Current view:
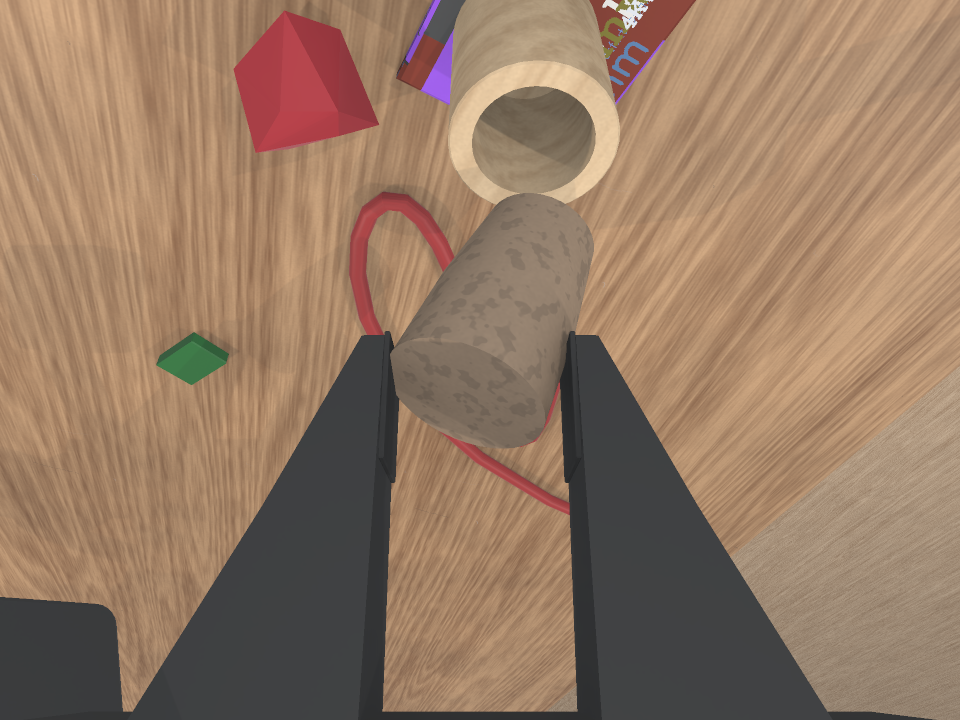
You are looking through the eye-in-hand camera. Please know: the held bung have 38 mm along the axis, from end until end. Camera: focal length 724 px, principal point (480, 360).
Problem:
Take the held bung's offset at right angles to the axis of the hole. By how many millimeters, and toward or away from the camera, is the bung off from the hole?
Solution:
4 mm away from the camera.
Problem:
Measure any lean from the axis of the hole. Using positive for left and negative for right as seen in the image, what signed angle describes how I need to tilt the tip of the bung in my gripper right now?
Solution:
20.7°
